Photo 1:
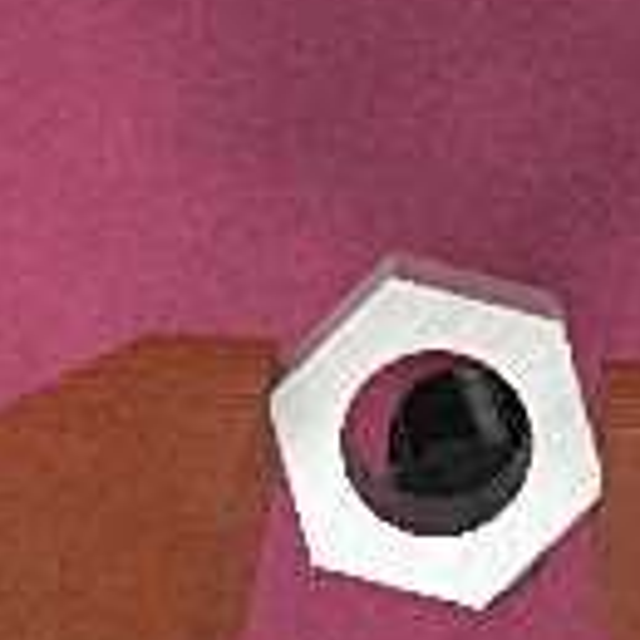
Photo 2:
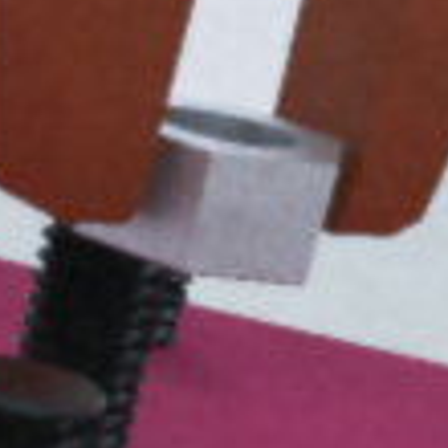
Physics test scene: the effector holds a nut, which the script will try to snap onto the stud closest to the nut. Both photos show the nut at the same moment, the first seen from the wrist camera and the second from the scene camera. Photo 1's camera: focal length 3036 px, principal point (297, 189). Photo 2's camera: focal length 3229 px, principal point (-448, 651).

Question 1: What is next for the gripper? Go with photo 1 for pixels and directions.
Move the nut 1.8 mm to the right and 6.7 mm toward the bottom of the picture. Then push it straight on.
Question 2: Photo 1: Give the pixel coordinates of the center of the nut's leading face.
(437, 408)
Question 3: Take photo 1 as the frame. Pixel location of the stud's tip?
(467, 525)
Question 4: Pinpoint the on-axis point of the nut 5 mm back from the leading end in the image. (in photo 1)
(436, 429)
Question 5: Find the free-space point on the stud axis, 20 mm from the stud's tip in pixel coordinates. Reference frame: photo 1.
(469, 632)
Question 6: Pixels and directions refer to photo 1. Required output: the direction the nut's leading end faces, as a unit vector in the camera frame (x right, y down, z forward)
[0.05, -0.16, 0.99]
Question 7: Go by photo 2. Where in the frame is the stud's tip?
(115, 218)
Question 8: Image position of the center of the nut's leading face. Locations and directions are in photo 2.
(194, 246)
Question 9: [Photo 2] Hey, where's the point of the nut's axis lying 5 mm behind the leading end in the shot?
(212, 176)
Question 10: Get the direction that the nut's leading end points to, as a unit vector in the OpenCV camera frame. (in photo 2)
[-0.17, 0.91, 0.38]
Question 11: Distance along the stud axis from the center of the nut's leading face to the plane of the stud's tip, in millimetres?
0.1 mm
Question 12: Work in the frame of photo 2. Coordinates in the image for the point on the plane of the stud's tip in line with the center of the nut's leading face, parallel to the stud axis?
(193, 248)
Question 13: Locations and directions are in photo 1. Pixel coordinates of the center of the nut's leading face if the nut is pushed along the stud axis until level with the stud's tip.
(437, 407)
